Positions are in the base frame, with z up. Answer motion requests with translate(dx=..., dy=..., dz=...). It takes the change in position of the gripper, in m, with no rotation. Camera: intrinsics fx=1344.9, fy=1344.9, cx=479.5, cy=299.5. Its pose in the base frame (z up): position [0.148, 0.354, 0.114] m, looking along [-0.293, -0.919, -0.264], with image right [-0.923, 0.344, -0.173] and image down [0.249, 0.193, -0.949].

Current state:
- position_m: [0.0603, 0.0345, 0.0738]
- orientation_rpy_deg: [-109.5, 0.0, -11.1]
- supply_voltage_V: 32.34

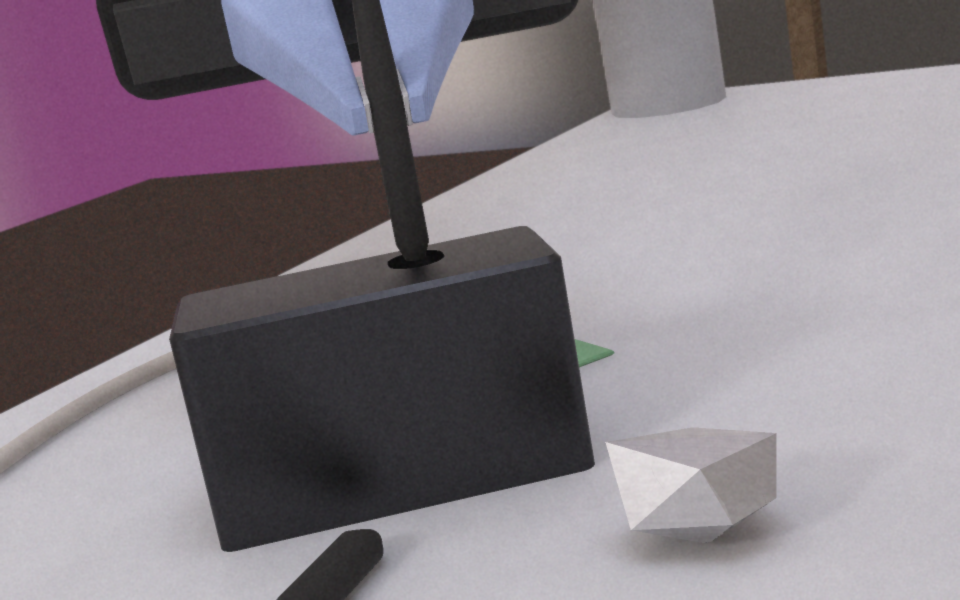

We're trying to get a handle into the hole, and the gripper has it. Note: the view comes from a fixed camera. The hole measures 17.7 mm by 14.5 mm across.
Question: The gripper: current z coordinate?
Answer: 0.0738
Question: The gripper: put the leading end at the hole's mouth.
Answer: translate(dx=0.0000, dy=0.0000, dz=-0.0005)
